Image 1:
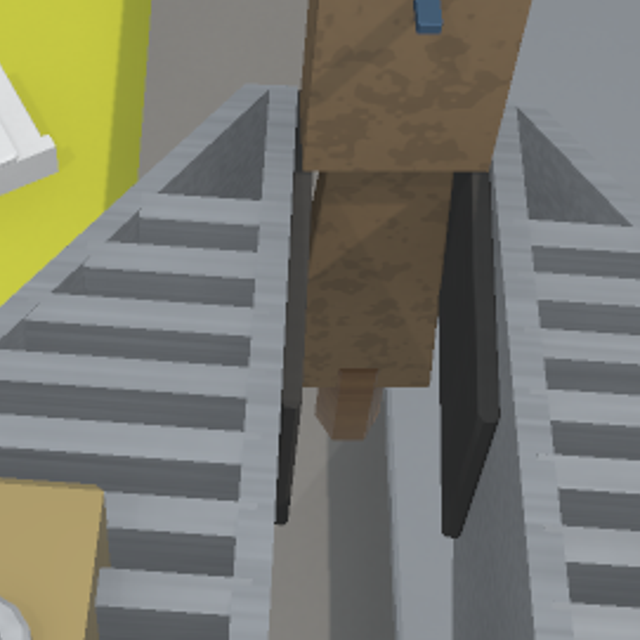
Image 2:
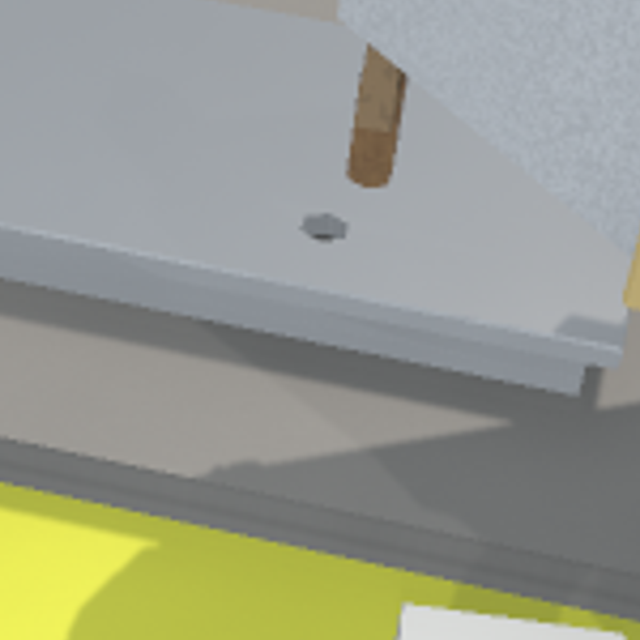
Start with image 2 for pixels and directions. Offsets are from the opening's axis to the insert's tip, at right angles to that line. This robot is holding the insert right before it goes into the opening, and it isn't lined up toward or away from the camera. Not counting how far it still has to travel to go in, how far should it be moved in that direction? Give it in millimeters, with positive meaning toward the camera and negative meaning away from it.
-18.4 mm
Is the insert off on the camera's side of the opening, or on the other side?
the camera's side
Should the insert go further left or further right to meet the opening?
left
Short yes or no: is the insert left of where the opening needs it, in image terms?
No
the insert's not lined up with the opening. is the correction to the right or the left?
to the left
